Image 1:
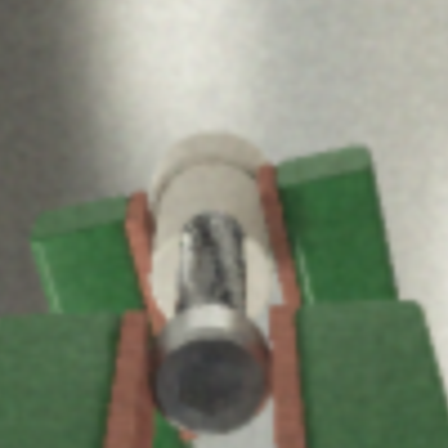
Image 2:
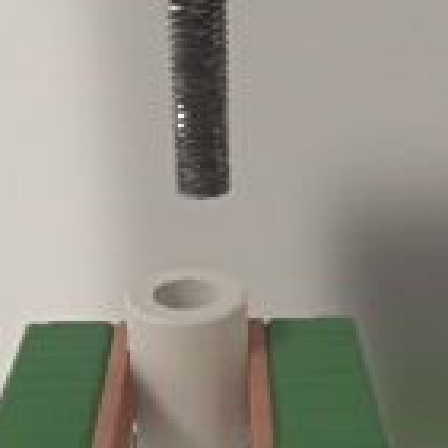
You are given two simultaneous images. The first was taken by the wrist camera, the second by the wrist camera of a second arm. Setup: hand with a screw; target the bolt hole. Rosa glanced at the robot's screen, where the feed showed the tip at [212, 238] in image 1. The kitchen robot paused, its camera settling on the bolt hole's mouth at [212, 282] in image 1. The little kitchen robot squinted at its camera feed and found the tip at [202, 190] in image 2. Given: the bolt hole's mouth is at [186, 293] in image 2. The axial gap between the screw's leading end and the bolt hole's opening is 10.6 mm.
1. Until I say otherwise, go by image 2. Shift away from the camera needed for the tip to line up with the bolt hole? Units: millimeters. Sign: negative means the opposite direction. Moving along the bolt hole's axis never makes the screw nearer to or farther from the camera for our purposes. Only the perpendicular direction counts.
-10.3
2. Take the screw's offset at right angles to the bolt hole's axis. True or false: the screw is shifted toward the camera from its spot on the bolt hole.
False
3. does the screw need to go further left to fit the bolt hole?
yes
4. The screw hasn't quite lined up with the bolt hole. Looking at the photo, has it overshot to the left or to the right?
It has overshot to the right.
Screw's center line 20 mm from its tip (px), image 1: [211, 308]
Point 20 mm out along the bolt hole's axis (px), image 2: [179, 150]
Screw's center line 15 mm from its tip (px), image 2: [199, 82]
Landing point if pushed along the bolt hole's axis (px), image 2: [205, 260]
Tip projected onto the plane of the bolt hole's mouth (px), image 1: [213, 206]
